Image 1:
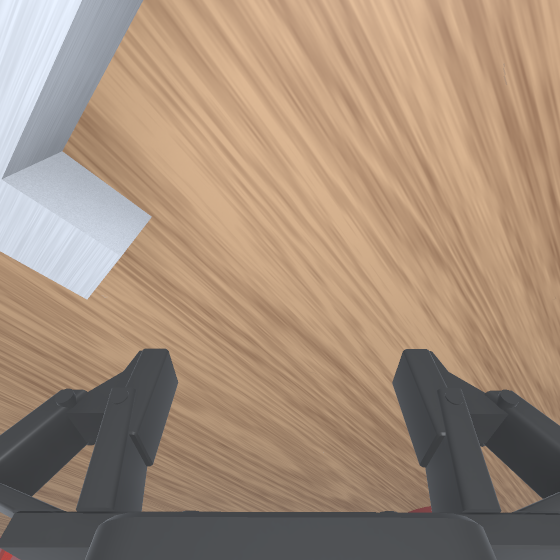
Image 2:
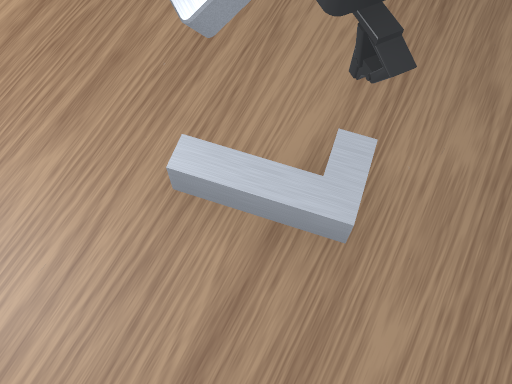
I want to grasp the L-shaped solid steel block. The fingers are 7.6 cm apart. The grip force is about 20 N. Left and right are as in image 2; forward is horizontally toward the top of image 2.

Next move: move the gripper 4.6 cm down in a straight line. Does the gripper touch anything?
No
